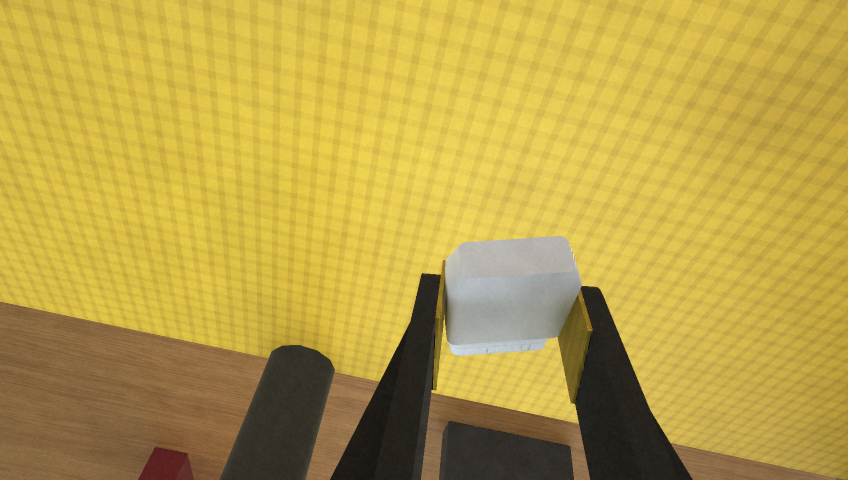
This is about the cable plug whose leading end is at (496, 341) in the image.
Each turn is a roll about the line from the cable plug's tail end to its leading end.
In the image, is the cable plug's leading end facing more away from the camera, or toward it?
away
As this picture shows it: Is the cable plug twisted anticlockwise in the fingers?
yes
